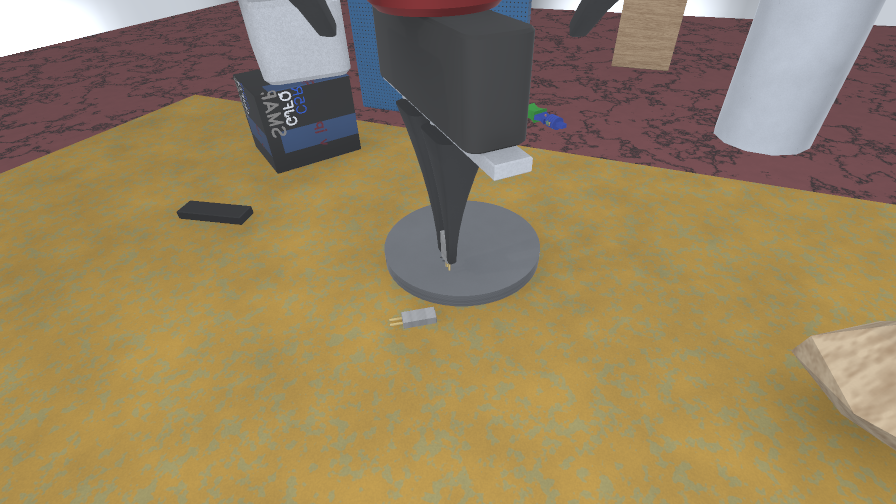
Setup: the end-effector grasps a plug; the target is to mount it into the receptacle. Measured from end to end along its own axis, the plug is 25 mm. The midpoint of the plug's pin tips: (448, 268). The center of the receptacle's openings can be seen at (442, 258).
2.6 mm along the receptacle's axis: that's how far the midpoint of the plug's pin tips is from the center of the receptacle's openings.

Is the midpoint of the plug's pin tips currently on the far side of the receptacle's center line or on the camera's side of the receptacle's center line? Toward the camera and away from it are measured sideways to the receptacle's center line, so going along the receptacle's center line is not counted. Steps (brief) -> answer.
Tip at (448, 268), receptacle at (442, 258)
Gap along the axis ≈ 2.6 mm
Pushed straight in, it lands at (448, 271)
Its miss has a component of 12.9 px towards the camera
Scale that way ≈ 1.09 px/mm
Offset = 12.9 / 1.09 = 11.8 mm
Final answer: Camera's side

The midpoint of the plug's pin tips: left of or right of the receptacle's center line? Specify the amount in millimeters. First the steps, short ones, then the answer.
Tip at (448, 268), receptacle at (442, 258)
Gap along the axis ≈ 2.6 mm
Pushed straight in, it lands at (448, 271)
Its miss has a component of 5.0 px right
Scale that way ≈ 1.68 px/mm
Offset = 5.0 / 1.68 = 3.0 mm
Final answer: Right, 3.0 mm

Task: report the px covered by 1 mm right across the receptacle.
1.7

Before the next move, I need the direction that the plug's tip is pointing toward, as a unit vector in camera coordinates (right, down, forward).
[0.03, 0.78, 0.63]
